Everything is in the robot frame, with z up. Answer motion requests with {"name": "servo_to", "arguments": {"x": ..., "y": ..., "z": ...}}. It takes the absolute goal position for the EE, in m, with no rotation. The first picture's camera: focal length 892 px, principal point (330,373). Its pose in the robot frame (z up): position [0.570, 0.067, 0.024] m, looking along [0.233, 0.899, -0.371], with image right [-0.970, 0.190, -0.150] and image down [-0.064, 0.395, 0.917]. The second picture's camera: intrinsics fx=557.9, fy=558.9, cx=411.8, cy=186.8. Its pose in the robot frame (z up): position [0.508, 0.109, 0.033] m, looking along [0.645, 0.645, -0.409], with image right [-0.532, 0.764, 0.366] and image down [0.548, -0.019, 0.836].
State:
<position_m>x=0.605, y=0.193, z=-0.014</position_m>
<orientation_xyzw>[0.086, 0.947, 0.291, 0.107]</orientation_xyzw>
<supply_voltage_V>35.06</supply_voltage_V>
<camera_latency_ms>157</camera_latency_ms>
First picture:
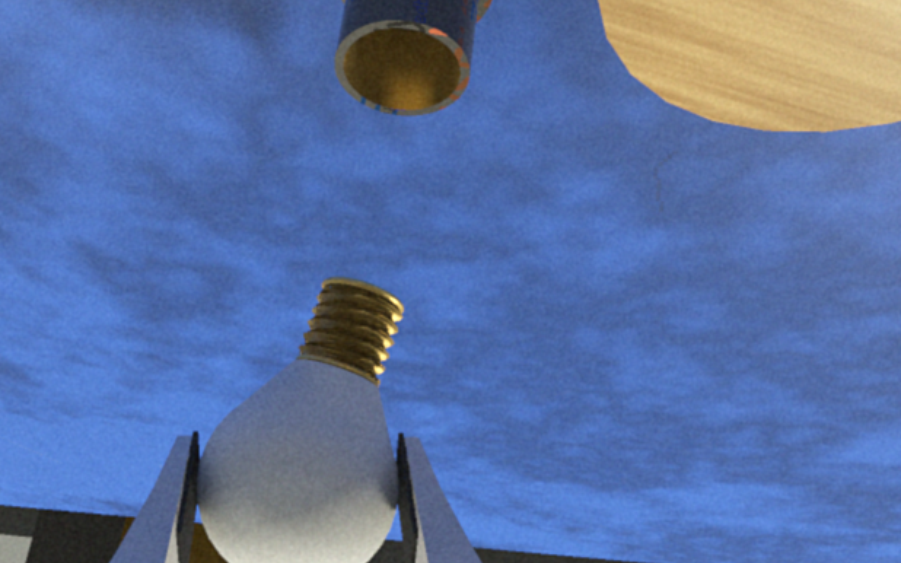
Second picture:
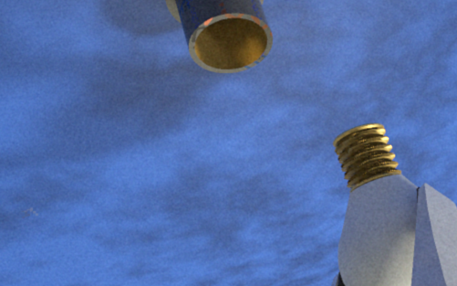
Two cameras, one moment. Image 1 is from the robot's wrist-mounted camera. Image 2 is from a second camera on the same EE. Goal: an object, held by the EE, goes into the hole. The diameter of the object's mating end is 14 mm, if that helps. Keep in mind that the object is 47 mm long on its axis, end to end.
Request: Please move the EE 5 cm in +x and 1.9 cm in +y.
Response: {"name": "servo_to", "arguments": {"x": 0.655, "y": 0.212, "z": -0.014}}
